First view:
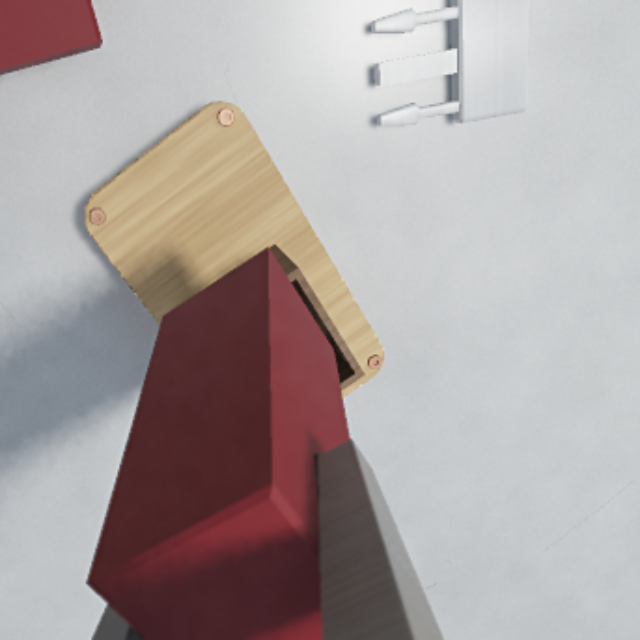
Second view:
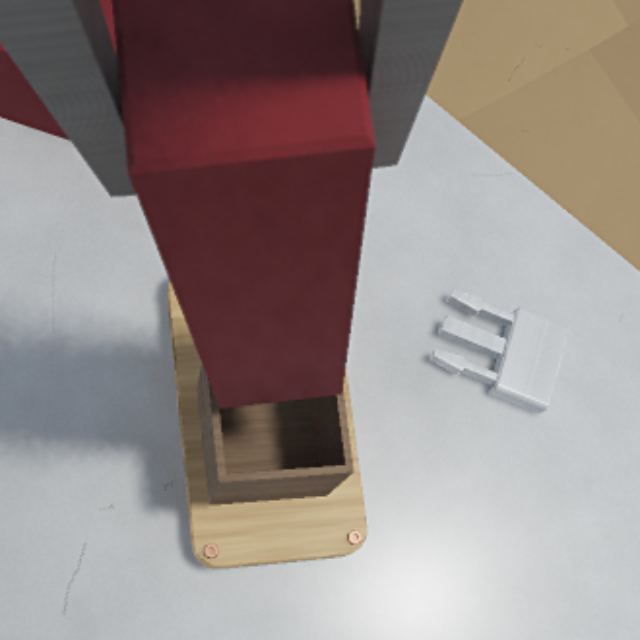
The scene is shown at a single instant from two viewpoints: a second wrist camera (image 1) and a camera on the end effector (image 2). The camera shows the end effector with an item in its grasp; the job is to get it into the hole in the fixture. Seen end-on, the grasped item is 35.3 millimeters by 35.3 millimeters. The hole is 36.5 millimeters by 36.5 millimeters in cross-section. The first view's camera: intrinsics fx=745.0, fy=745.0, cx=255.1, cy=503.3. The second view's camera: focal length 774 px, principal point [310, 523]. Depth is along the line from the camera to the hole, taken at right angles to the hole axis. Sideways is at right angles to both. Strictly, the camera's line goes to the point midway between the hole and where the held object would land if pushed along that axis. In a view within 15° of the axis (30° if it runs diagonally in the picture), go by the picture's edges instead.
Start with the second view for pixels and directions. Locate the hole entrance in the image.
[279, 410]
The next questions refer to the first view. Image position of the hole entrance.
[278, 362]
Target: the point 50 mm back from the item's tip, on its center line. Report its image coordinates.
[246, 416]
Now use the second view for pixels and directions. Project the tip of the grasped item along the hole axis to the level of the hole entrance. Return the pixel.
[269, 357]
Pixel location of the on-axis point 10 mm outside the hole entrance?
[285, 400]
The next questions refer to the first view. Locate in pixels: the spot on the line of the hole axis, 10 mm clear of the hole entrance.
[284, 373]
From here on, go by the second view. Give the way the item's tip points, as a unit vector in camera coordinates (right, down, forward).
[0.00, 0.15, 0.99]
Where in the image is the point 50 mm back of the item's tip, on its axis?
[264, 262]
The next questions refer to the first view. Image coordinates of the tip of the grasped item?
[249, 331]
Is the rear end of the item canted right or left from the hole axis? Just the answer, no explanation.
Left
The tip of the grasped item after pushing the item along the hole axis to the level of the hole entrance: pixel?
[244, 321]
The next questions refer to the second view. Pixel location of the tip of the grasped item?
[274, 344]
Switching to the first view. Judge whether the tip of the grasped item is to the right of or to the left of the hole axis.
Left
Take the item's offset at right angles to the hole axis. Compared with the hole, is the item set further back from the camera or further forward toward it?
Further forward
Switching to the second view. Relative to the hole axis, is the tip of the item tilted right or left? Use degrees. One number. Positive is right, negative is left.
10
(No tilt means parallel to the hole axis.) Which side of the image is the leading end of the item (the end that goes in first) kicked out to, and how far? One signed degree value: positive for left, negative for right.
-10°
